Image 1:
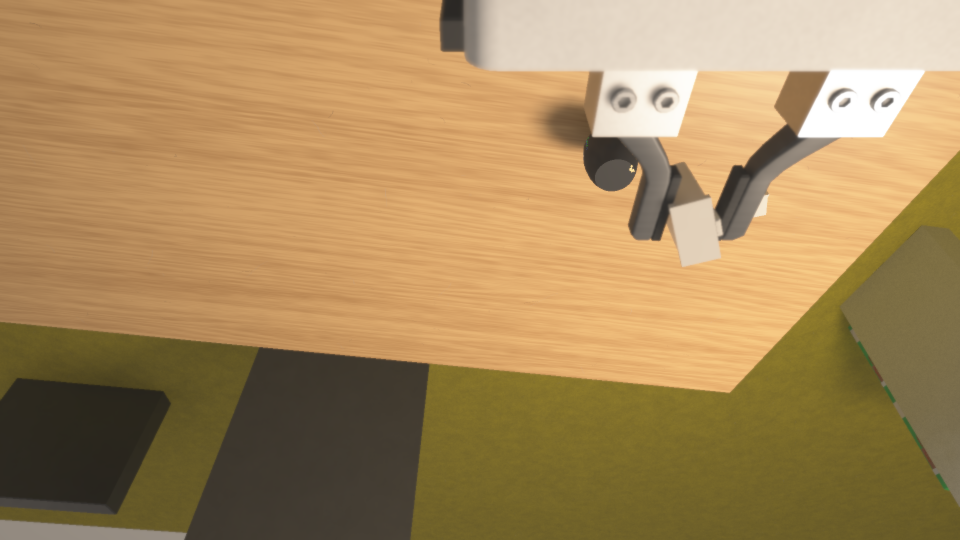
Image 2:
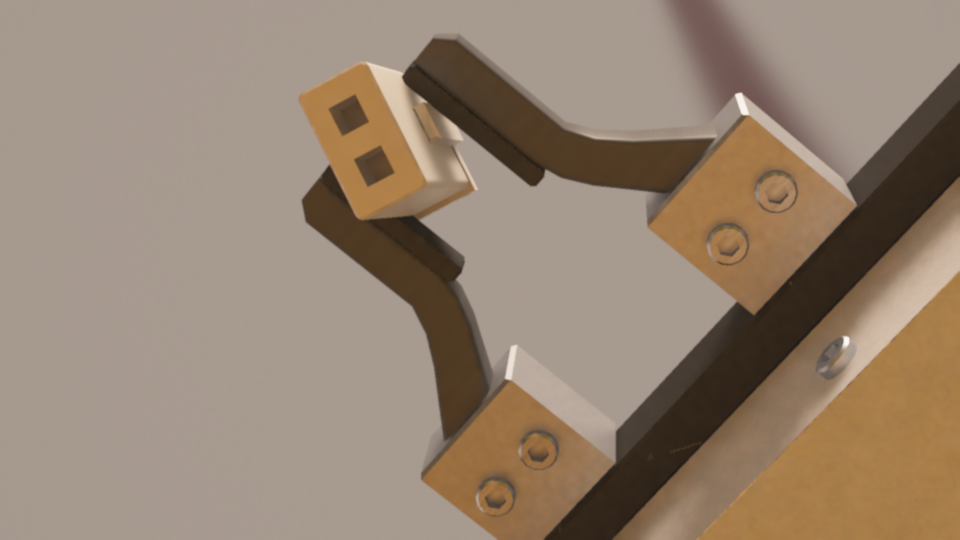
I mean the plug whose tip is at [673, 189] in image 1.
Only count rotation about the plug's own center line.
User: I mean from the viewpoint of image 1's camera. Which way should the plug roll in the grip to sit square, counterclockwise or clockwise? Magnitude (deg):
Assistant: Clockwise, 21 deg
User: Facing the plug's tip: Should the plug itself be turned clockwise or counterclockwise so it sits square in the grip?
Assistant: Counterclockwise
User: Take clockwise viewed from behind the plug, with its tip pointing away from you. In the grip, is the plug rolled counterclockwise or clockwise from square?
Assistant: Counterclockwise
